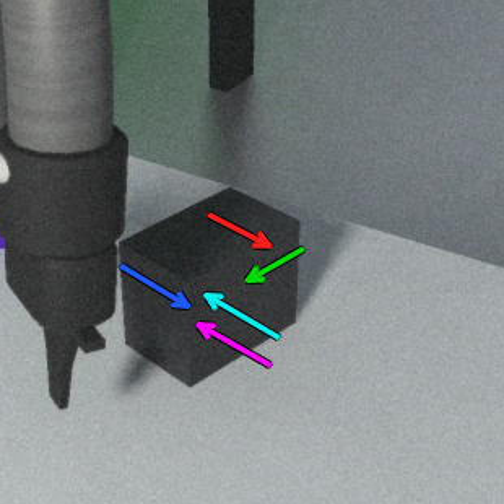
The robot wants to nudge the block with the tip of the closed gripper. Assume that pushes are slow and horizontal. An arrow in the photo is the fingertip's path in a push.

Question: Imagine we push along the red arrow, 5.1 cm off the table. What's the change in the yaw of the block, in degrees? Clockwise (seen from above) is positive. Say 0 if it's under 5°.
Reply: 34
